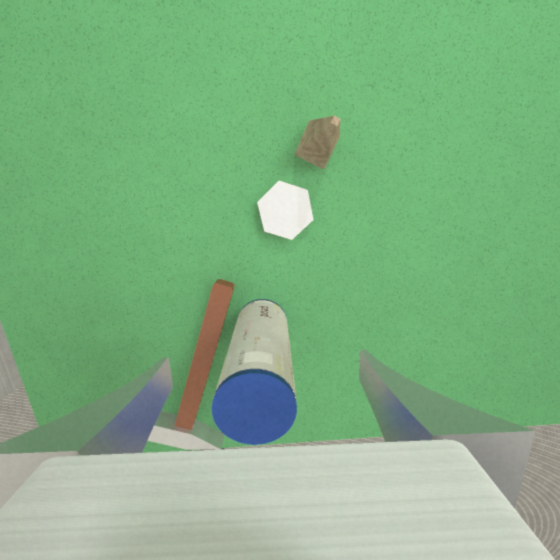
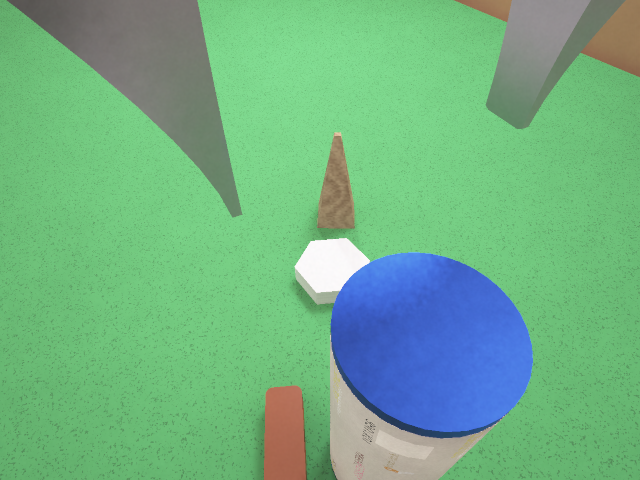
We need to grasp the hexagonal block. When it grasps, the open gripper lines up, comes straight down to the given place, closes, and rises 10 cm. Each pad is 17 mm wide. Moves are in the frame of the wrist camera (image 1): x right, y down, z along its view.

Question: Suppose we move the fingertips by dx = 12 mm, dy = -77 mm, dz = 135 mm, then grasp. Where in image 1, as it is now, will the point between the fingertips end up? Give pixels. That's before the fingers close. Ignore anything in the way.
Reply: (285, 245)

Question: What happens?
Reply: A finger catches its edge, and pushes it aside.
